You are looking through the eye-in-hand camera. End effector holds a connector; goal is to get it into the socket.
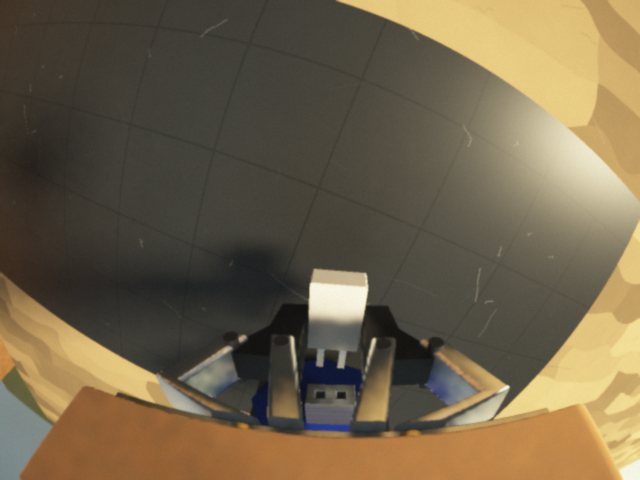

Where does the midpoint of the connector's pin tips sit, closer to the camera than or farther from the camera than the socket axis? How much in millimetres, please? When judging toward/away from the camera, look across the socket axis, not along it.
8.7 mm farther
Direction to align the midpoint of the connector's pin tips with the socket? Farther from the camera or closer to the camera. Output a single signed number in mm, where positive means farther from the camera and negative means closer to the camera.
-8.7
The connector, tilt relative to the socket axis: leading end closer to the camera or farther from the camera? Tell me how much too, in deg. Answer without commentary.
1 degree farther
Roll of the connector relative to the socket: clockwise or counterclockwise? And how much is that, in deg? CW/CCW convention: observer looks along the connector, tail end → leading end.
1 degree clockwise
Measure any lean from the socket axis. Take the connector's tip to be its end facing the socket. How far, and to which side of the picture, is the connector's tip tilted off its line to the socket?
4° to the left
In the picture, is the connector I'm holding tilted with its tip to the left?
Yes
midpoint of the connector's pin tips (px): (330, 364)
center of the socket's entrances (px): (330, 394)
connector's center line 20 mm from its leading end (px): (334, 326)
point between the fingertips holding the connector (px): (335, 317)
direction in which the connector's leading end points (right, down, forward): [-0.05, 0.91, 0.41]
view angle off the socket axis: 38 degrees
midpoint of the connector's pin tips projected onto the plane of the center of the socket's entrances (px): (330, 377)
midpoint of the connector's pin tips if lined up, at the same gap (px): (330, 381)
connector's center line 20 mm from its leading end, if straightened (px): (330, 325)
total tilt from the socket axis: 4 degrees
